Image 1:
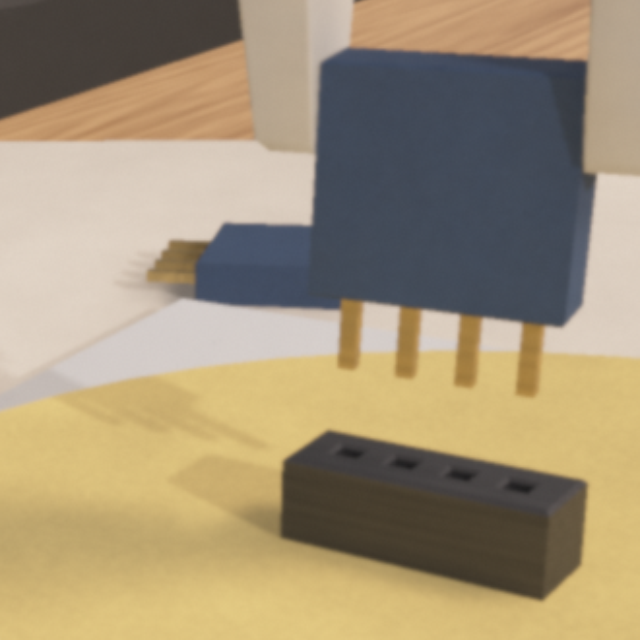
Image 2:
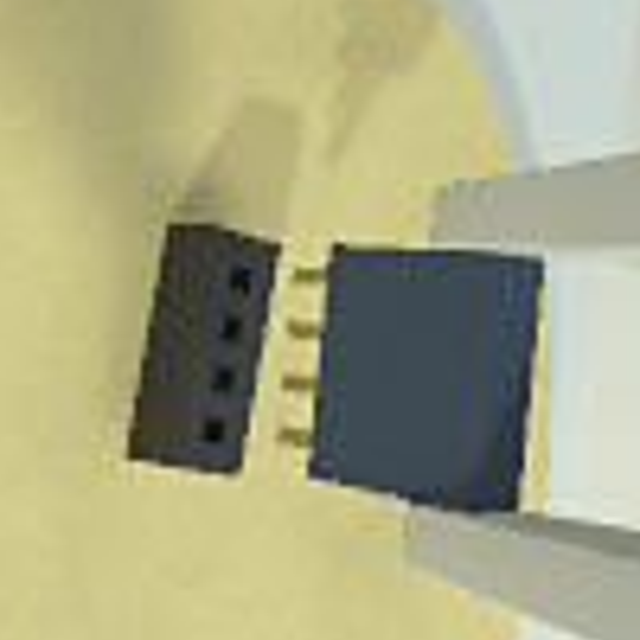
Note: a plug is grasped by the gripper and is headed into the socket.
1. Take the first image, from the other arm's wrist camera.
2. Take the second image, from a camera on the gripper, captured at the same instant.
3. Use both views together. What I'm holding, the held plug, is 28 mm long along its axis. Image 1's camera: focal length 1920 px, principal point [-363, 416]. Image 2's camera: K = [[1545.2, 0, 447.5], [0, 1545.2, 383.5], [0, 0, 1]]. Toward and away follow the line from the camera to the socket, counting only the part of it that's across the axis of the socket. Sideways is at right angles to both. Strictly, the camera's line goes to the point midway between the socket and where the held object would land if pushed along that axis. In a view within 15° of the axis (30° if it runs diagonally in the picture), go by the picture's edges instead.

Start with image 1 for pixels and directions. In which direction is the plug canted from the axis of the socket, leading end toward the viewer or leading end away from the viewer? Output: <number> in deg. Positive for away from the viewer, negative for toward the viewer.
1

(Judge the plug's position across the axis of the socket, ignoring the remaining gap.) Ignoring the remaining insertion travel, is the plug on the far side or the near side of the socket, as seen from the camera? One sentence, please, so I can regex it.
It is on the far side.

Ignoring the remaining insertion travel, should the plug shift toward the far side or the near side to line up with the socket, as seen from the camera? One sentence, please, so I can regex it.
It should shift toward the near side.

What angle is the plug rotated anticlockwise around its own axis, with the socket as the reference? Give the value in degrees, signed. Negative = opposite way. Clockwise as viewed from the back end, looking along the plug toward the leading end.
7

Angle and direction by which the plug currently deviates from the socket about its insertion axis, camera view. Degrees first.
7° counterclockwise
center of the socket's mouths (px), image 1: [430, 467]
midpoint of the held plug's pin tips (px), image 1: [435, 380]
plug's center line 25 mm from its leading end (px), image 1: [458, 100]
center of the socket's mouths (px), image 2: [229, 353]
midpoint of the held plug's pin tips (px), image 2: [291, 355]
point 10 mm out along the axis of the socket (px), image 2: [295, 360]
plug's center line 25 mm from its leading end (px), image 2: [480, 381]
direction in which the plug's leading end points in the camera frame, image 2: [-0.71, -0.10, 0.70]
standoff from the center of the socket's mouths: 7.8 mm
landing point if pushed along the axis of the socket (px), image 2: [240, 350]
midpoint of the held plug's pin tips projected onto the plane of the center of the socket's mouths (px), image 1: [430, 461]
